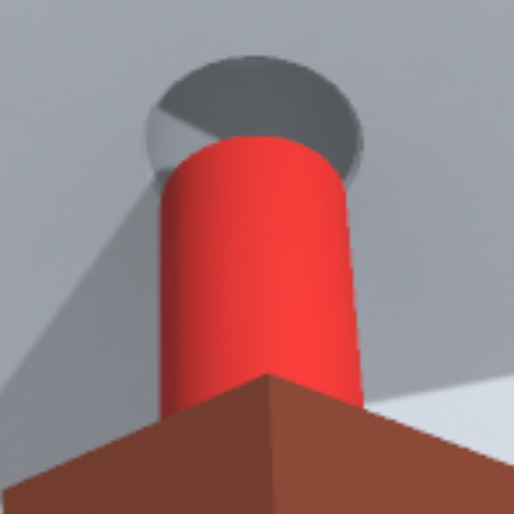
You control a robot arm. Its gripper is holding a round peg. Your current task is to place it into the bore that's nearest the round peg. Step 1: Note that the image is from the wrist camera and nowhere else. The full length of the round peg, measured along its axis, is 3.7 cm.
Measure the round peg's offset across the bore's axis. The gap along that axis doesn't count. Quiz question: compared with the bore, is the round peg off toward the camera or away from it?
Away from it

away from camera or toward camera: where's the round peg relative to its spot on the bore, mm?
away from camera, 2.7 mm

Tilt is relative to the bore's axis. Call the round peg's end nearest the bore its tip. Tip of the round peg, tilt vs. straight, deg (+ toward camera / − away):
4°
